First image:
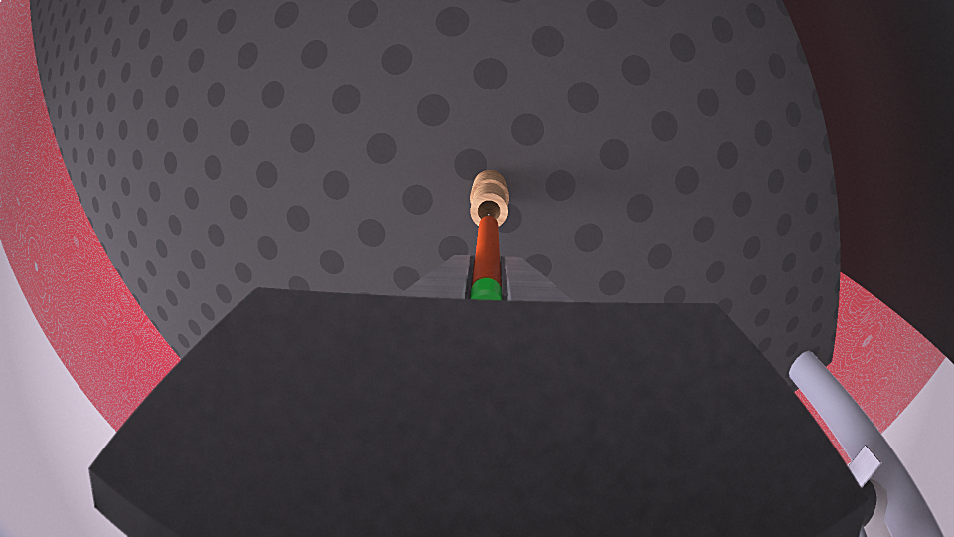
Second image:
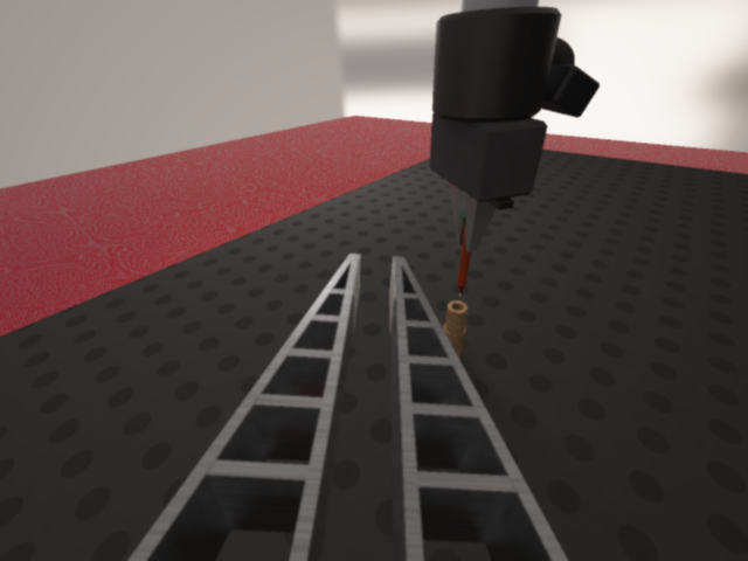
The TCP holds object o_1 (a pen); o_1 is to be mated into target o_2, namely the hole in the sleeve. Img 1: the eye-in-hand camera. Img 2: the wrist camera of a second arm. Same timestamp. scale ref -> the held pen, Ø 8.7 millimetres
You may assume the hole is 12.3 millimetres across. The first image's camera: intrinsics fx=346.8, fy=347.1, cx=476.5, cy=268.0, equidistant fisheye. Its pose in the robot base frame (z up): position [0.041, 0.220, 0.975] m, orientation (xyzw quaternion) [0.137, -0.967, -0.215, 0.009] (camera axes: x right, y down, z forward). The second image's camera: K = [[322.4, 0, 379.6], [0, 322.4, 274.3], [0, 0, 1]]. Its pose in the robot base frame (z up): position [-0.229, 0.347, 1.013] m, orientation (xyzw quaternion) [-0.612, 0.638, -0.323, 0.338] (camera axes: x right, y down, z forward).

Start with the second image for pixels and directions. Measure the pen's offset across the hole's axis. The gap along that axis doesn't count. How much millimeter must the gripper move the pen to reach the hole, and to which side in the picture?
1 mm to the left
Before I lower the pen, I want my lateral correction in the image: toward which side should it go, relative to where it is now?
The left.
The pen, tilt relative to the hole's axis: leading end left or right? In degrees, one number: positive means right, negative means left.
0.0
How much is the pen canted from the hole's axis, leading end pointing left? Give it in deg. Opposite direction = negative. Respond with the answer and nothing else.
0.0
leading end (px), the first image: [488, 215]
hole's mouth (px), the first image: [489, 211]
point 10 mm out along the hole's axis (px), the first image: [488, 216]
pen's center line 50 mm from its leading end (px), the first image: [487, 253]
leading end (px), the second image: [460, 296]
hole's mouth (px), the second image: [457, 306]
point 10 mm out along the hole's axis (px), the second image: [458, 299]
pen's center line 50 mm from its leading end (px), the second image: [466, 253]
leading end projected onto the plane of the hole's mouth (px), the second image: [459, 306]
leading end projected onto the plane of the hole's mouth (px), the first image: [489, 208]
